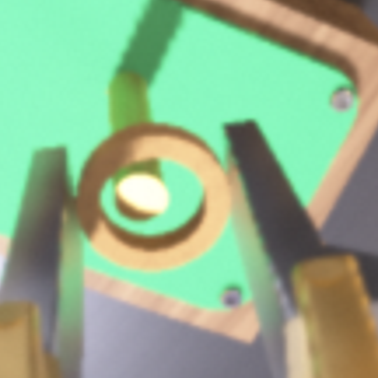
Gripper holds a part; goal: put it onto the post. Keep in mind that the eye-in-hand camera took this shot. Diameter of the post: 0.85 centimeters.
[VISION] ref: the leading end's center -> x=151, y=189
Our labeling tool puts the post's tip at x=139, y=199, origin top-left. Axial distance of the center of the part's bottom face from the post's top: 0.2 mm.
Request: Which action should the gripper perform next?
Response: It's lined up and straight, so slide it straight on.
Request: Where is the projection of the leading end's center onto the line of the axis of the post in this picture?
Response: x=139, y=199
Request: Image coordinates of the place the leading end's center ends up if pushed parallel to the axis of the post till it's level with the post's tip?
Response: x=151, y=188
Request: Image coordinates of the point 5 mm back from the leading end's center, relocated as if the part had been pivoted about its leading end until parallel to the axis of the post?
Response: x=153, y=203
